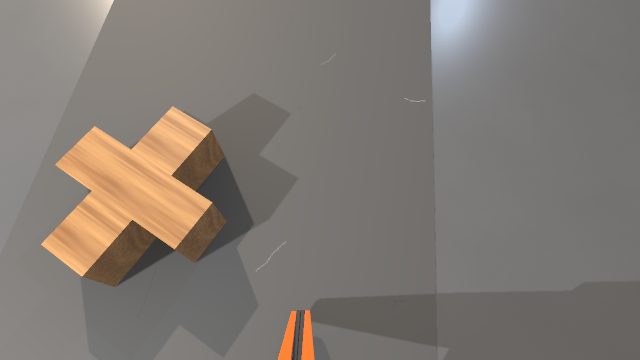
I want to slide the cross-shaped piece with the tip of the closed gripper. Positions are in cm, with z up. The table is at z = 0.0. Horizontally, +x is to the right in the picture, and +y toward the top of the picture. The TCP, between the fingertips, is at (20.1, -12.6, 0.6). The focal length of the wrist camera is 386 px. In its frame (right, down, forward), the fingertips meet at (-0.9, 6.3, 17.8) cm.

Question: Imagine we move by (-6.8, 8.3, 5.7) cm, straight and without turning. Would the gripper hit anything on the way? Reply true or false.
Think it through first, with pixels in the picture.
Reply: Path of the gripper's tip: (301, 316) to (133, 95)
Height above the table: 0.6 cm to 6.3 cm
Nothing is in the way.
Answer: false

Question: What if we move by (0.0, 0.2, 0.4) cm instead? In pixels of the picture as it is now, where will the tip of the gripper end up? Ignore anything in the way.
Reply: (300, 312)
